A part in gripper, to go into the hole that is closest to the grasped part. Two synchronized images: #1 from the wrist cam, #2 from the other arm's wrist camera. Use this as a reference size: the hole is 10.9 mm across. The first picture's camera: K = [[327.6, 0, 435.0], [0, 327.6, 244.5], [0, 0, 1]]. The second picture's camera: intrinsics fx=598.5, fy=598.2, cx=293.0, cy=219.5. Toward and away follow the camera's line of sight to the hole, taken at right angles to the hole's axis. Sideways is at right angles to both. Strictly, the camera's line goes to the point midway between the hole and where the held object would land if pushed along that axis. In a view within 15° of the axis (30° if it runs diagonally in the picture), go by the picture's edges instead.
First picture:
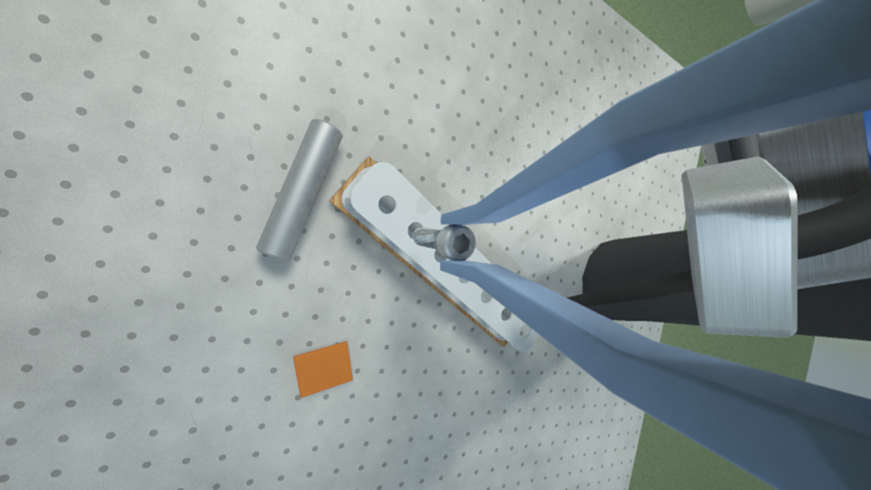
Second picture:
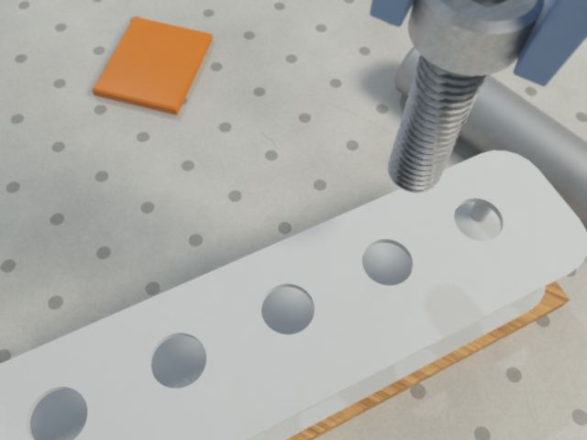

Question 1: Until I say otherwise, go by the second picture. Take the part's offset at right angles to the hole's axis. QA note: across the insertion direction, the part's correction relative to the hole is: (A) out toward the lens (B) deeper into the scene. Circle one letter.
A

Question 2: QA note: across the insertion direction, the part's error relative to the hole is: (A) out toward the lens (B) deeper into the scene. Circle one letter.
B
